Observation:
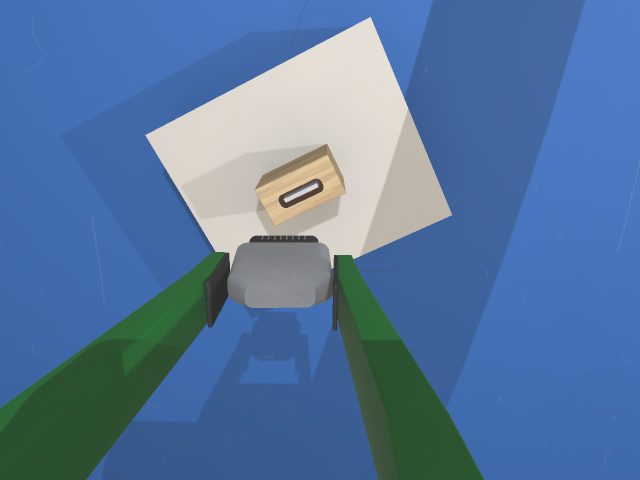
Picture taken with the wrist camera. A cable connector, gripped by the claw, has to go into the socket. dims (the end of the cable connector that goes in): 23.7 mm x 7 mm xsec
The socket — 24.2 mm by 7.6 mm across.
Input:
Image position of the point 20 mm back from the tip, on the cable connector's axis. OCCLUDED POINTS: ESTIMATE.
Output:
(282, 269)

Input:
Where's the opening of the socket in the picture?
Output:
(301, 193)

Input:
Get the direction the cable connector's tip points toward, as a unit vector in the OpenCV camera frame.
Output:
[-0.05, -0.37, 0.93]

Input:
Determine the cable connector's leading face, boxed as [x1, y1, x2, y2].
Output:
[249, 235, 318, 254]

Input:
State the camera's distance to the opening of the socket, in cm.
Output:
24.9 cm

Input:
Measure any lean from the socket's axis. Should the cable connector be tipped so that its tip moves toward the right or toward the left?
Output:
Its tip should move toward the right.

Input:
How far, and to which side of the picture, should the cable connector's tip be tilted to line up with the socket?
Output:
3° to the right

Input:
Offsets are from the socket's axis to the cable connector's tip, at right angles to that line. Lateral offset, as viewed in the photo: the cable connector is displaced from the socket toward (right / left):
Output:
Left

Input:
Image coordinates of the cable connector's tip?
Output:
(284, 244)

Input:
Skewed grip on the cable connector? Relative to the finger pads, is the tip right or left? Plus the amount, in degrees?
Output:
4° left

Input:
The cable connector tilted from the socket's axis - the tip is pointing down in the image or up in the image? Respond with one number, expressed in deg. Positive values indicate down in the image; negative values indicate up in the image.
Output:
-2

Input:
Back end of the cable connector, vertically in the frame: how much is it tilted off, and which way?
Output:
2°, down

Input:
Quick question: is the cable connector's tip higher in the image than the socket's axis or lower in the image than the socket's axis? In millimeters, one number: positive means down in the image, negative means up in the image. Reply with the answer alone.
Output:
-3.2

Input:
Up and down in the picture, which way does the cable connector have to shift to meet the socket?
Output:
Down

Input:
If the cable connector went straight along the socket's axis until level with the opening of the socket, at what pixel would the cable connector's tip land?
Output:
(297, 187)

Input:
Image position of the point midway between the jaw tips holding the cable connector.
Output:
(281, 273)

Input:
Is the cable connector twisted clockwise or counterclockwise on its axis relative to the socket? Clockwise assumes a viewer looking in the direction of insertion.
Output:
clockwise

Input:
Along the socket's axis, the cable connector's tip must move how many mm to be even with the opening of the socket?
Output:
Unclear from nearly end-on: about 80 to 106 mm. A look from the side would settle it.
